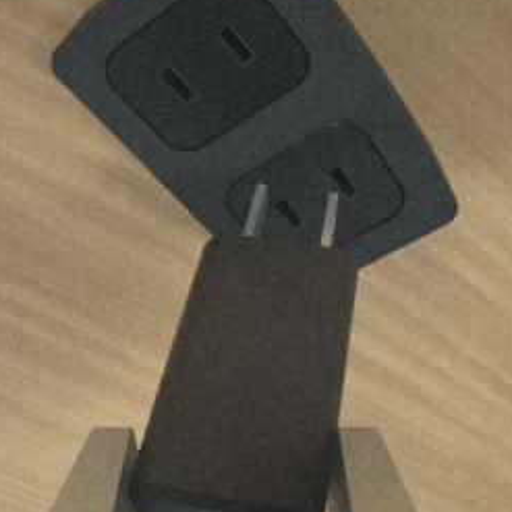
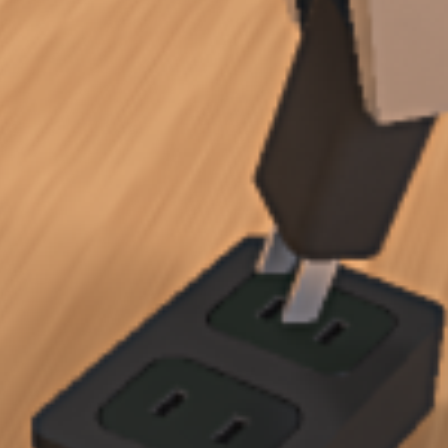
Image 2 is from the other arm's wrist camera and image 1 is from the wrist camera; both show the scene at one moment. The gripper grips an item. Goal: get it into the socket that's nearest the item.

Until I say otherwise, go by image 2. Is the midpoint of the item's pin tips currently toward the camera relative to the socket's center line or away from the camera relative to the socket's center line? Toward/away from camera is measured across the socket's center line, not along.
toward
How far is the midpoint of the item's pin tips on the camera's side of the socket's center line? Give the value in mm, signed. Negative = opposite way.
6.4
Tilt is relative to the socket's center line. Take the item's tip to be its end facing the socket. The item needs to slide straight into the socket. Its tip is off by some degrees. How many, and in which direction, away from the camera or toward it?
6 degrees, away from the camera.
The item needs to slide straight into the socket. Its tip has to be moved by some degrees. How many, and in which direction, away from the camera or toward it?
6 degrees, toward the camera.
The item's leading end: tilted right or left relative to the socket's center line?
left
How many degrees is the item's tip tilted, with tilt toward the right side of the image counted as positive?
-13°
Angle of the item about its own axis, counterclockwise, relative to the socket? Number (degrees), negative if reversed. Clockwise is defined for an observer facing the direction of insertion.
-36
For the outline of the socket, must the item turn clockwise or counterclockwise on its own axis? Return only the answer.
counterclockwise
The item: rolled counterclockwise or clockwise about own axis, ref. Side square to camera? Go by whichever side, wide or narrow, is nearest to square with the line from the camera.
counterclockwise
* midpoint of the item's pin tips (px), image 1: (297, 199)
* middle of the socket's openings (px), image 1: (315, 199)
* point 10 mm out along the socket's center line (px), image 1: (319, 227)
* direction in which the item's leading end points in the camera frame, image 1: [0.18, -0.85, 0.49]
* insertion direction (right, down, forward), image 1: [0.00, -0.77, 0.63]
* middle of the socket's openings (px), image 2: (302, 319)
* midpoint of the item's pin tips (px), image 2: (285, 295)
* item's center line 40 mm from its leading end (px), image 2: (351, 123)
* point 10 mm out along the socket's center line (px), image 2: (305, 276)
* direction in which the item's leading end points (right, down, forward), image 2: [-0.28, 0.67, 0.69]
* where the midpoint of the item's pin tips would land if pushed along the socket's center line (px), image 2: (282, 339)
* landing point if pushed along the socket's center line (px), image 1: (294, 173)
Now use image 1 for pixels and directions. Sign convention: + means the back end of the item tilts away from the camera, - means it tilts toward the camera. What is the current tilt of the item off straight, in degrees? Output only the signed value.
+8
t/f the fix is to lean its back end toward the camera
true
